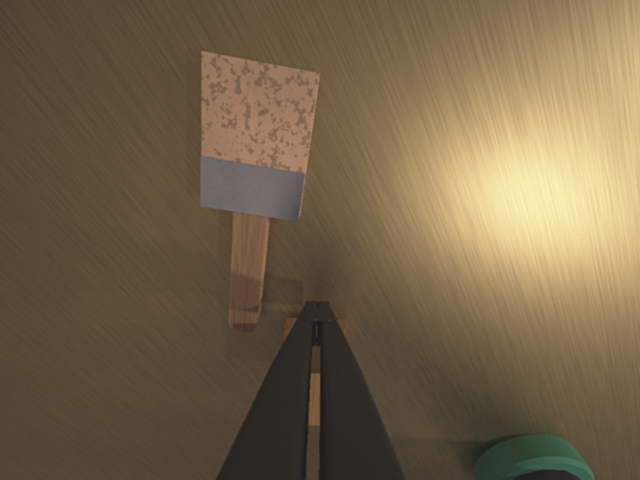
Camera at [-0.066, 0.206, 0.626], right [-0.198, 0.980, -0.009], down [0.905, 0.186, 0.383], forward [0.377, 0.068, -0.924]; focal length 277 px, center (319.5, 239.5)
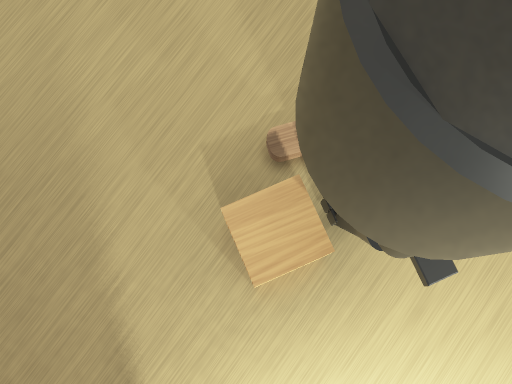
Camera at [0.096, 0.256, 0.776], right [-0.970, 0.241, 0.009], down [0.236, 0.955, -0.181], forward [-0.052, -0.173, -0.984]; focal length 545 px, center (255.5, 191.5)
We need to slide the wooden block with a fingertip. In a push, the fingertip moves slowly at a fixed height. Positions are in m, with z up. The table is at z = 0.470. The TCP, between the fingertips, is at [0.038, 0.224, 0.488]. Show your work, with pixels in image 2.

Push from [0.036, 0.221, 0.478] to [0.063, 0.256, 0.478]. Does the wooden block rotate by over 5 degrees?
Center of mass: [275, 234]
Path: [341, 204] to [309, 277]
Looking along the push, its line passes 0.026 m left of the center of mass.
Pushing on the left turns it clockwise.
Answer: Yes.
